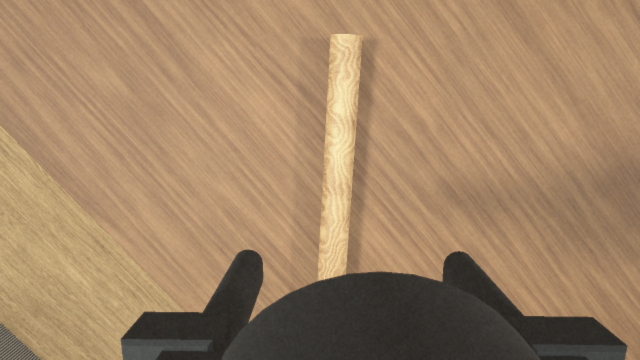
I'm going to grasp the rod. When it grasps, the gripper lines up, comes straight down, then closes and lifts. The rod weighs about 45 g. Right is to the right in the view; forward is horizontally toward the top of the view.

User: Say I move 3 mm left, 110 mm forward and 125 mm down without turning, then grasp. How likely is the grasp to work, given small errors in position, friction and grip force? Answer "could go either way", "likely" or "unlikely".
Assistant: could go either way

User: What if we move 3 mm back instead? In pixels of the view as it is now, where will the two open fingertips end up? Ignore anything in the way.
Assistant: (264, 275) and (441, 277)

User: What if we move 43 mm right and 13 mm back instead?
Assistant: (371, 299) and (548, 301)

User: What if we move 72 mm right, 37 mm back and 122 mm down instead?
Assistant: (392, 244) and (489, 245)

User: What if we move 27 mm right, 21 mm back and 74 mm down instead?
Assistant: (331, 247) and (449, 248)
